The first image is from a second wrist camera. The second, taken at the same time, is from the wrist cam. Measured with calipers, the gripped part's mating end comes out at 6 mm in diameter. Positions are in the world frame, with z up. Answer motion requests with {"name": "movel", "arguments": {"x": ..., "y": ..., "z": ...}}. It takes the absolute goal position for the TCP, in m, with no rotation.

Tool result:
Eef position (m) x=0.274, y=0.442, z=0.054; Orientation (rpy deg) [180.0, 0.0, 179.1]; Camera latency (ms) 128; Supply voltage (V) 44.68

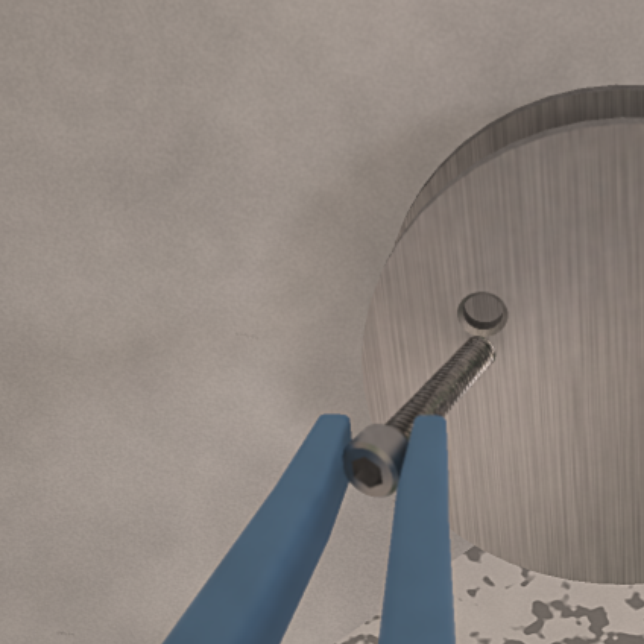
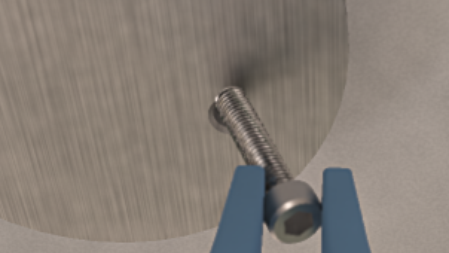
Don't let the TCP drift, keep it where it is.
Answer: {"name": "movel", "arguments": {"x": 0.274, "y": 0.442, "z": 0.054}}
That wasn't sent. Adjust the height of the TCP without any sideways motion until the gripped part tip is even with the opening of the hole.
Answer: {"name": "movel", "arguments": {"x": 0.274, "y": 0.442, "z": 0.052}}
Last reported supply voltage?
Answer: 44.68 V
